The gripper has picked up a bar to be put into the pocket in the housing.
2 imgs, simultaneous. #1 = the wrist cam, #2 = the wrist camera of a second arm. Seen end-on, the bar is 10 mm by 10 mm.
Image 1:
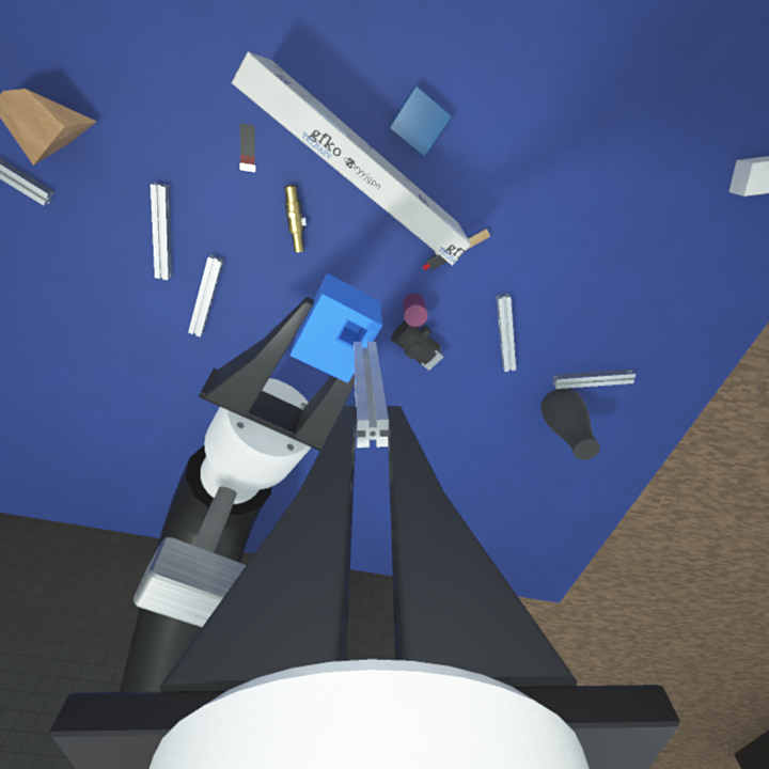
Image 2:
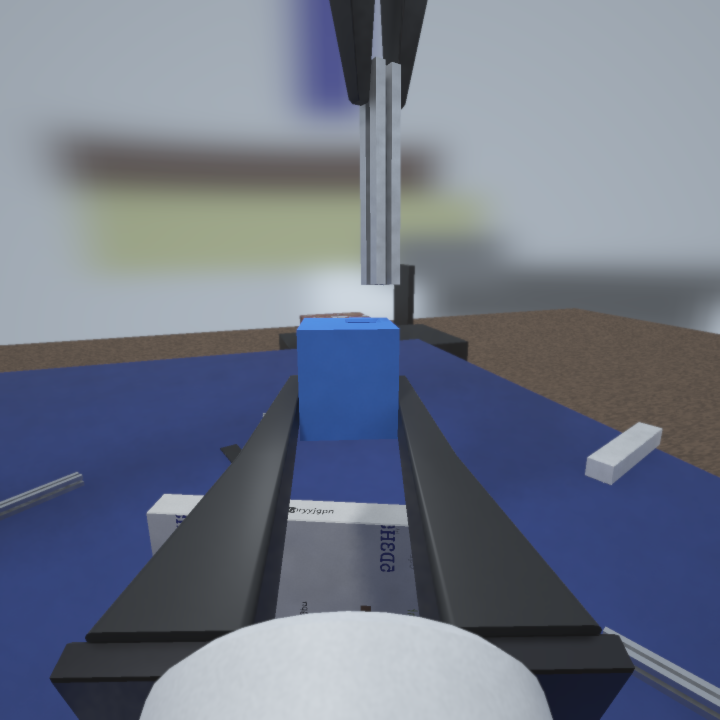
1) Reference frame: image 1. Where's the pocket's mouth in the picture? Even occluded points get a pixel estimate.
(352, 335)
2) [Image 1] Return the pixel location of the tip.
(364, 352)
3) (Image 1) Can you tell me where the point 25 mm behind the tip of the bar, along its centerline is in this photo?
(366, 374)
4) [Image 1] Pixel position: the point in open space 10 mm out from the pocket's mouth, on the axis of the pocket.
(352, 343)
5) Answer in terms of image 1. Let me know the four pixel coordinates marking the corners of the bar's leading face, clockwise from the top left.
(353, 341), (375, 341), (375, 361), (354, 362)
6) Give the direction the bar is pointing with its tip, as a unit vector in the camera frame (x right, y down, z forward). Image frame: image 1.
[-0.07, -0.43, 0.90]
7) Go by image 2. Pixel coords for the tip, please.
(380, 284)
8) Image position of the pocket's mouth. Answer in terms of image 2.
(362, 320)
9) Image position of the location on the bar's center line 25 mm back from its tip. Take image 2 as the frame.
(380, 212)
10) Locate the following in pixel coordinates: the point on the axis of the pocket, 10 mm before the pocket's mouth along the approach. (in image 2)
(362, 292)
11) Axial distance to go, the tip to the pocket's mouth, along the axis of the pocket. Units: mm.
12.8 mm
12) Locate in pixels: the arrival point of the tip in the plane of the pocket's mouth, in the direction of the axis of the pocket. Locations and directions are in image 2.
(380, 320)
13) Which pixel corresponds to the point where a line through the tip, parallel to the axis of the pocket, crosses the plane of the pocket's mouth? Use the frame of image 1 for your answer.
(364, 341)
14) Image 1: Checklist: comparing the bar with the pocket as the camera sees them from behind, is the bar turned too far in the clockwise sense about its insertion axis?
No
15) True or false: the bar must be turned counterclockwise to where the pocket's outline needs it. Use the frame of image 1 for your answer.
False
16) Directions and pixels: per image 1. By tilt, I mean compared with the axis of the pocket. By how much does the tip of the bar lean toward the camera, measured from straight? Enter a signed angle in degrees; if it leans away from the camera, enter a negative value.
-3°
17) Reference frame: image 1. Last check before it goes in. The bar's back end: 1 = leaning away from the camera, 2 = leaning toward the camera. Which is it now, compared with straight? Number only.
2
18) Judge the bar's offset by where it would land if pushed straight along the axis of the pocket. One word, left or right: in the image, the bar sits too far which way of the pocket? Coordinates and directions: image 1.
right
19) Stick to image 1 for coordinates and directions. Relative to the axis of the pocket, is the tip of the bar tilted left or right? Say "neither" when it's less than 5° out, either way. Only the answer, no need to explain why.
neither
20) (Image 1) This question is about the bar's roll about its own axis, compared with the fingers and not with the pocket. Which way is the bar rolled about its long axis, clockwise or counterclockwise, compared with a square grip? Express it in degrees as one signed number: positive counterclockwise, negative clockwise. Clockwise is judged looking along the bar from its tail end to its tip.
0
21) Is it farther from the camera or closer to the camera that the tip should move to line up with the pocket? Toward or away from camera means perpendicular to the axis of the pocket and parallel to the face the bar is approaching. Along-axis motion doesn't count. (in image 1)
Closer
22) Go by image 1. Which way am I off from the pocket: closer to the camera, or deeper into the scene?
Deeper into the scene.
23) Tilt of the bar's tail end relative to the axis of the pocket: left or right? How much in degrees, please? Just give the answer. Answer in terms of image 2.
0°
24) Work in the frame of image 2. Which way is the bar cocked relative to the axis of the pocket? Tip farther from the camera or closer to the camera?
Closer
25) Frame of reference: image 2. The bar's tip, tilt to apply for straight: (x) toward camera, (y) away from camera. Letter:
y
